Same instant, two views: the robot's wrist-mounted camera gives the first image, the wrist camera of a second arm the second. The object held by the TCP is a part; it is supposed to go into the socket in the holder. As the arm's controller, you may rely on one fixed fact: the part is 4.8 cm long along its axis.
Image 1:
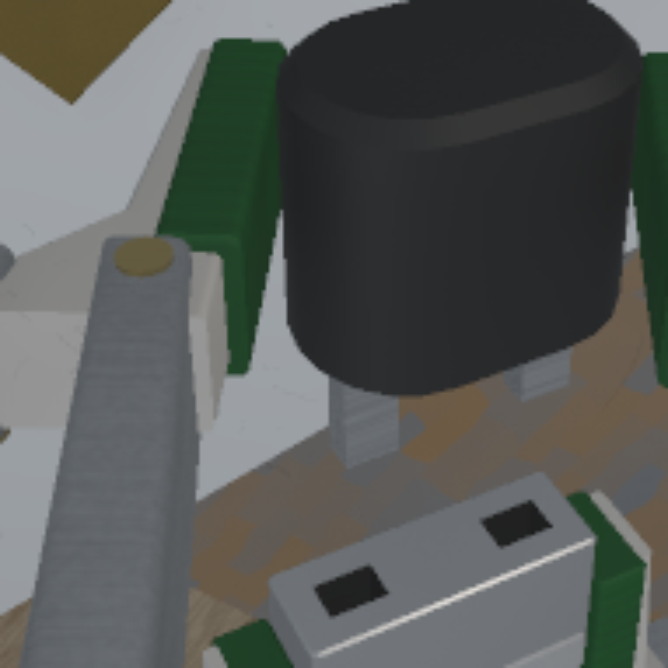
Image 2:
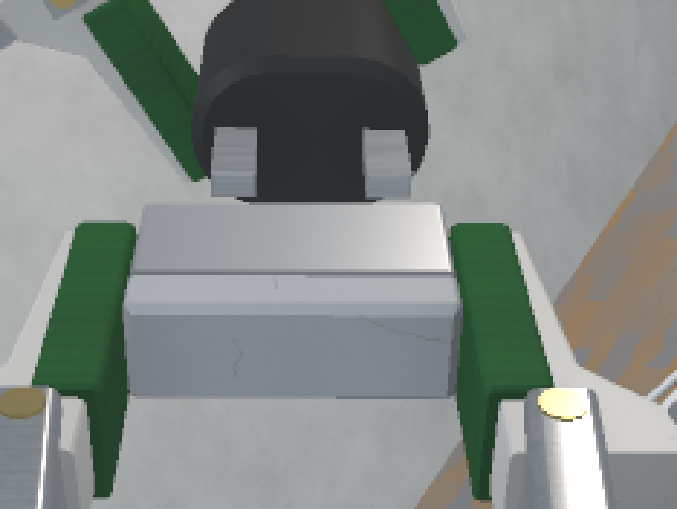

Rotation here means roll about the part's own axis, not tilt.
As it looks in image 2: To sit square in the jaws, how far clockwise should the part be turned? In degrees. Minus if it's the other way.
-30
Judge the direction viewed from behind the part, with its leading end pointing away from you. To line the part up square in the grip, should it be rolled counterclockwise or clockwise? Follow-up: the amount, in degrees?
clockwise, 30 deg
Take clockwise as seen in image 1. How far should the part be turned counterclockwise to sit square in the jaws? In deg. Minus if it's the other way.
-30
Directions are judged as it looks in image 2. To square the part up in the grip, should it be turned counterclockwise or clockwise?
counterclockwise
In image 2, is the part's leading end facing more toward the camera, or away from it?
toward
